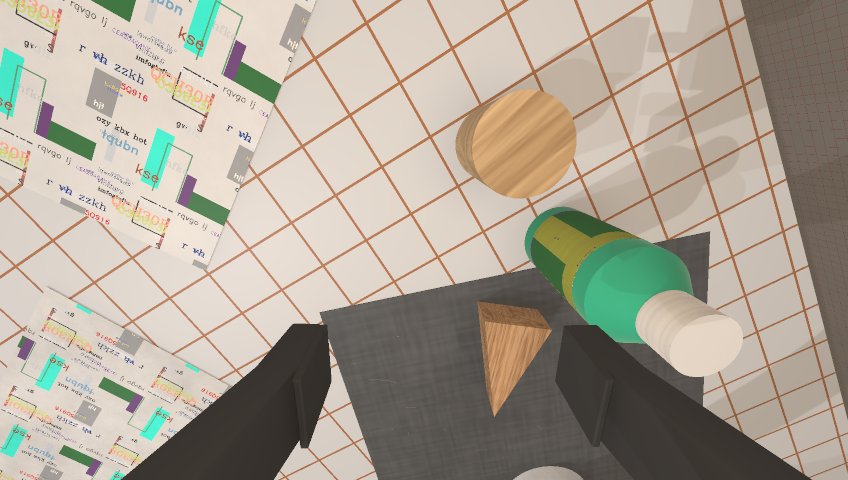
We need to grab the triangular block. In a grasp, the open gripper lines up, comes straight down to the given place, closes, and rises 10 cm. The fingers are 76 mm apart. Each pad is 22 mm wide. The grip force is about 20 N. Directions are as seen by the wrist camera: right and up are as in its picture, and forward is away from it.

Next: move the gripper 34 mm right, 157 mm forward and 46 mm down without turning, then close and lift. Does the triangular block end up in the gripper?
No

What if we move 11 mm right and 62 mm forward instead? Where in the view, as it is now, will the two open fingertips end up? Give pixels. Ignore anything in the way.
[385, 311] and [531, 312]
